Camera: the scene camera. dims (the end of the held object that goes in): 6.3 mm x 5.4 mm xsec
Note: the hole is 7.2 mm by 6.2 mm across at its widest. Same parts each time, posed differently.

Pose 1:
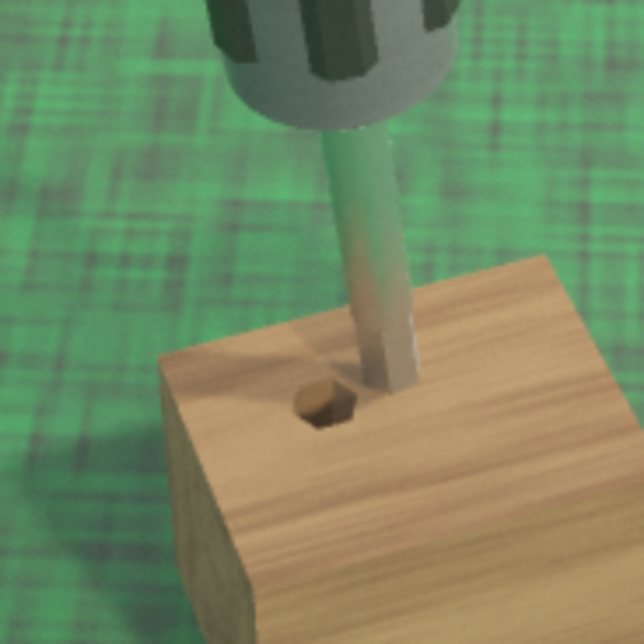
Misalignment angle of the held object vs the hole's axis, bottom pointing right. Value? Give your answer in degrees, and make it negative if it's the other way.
5.5
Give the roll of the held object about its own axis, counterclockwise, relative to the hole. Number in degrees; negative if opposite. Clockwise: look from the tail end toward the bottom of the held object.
10.1
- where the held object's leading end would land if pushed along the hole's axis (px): (392, 389)
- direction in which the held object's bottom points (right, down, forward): [0.16, 0.67, 0.73]
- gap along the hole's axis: 2 mm

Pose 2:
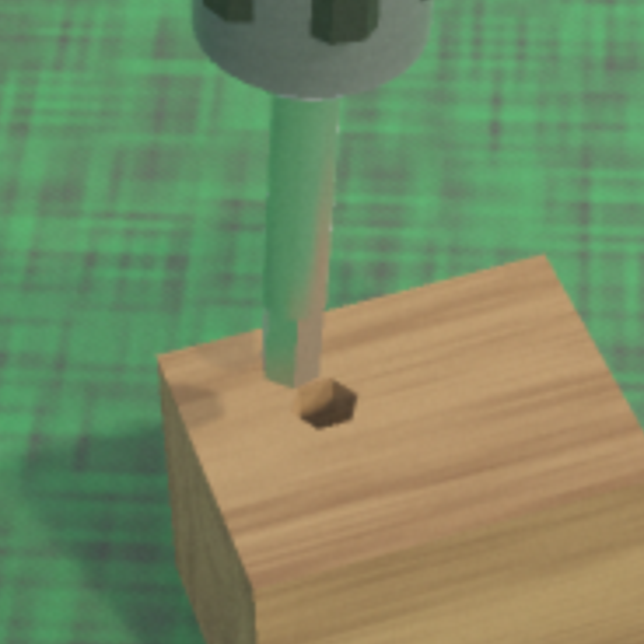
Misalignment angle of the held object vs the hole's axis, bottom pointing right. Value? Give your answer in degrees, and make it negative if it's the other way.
-4.2
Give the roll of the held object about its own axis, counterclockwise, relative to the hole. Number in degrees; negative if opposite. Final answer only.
17.9
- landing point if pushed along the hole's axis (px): (292, 418)
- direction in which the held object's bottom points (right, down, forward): [-0.01, 0.70, 0.71]
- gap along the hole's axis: 7 mm

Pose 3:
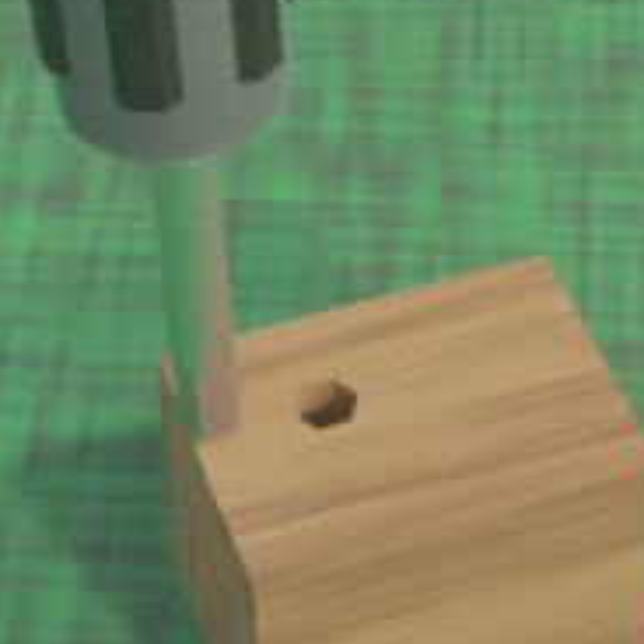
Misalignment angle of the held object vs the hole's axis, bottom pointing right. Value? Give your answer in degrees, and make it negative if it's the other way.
1.4
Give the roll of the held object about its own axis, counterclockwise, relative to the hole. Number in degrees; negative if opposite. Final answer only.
-2.8
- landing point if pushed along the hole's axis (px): (211, 426)
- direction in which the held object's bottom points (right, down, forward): [0.09, 0.70, 0.71]
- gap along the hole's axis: 1 mm

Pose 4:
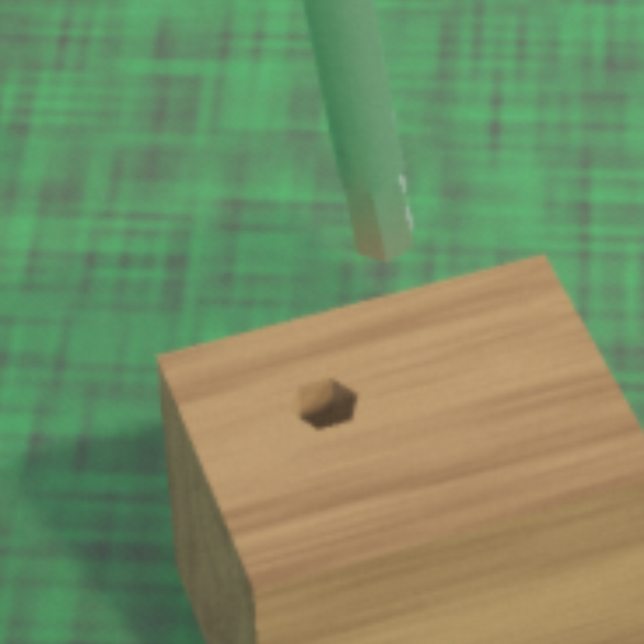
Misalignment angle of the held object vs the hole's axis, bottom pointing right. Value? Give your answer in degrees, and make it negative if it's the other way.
7.1
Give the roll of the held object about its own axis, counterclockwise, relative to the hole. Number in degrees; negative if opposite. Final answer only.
12.8
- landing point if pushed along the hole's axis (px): (387, 385)
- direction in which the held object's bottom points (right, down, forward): [0.19, 0.67, 0.72]
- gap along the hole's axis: 21 mm
